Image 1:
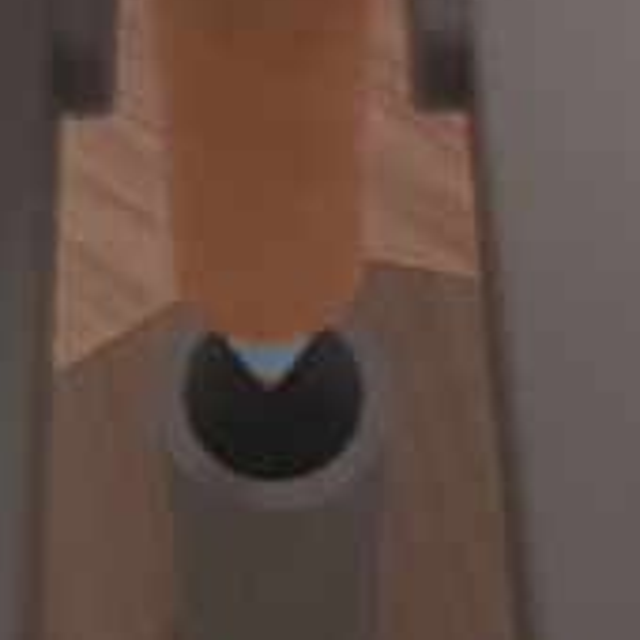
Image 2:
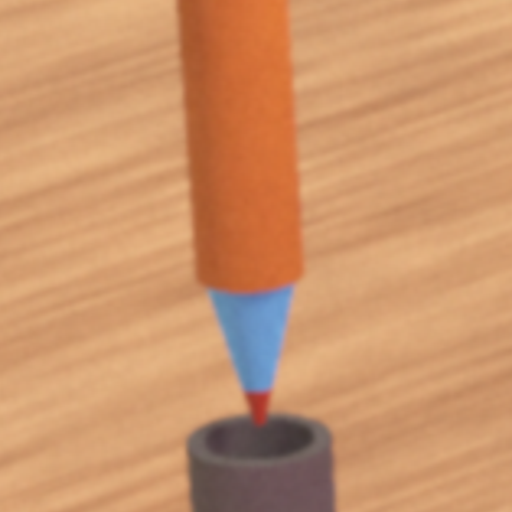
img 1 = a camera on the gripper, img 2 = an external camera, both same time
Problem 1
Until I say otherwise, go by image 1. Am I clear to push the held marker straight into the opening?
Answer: Yes. It's lined up and straight, so push it straight in.
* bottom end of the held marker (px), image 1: (269, 378)
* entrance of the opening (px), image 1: (273, 391)
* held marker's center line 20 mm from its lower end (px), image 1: (266, 235)
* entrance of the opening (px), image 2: (259, 439)
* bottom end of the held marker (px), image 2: (259, 423)
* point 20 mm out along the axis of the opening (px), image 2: (248, 271)
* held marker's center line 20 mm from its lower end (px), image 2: (248, 255)
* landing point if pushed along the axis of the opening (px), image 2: (260, 438)
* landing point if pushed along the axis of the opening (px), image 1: (270, 390)
